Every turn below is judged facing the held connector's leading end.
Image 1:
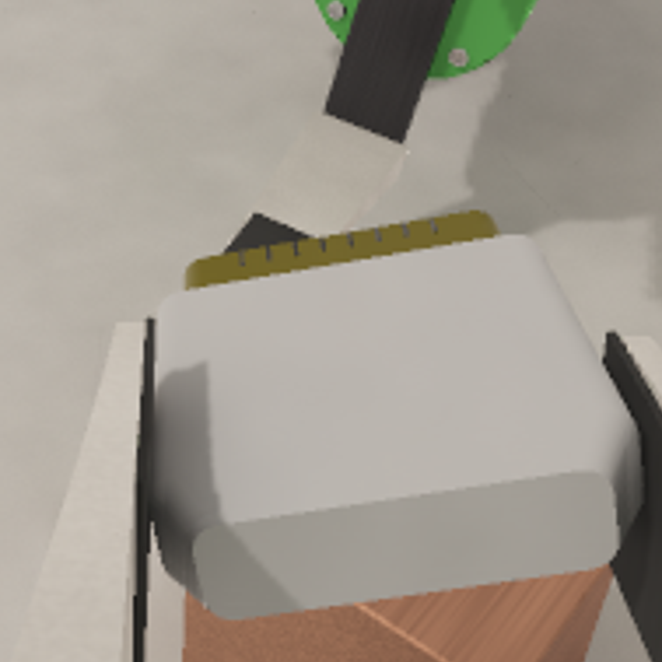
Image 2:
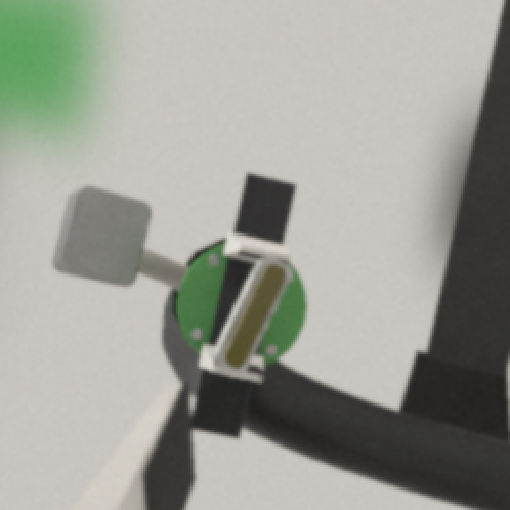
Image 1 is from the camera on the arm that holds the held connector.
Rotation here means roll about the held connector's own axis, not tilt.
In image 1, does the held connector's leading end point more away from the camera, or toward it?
away
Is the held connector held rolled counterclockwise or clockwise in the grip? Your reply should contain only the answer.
clockwise
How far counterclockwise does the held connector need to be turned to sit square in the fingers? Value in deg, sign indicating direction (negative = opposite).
13
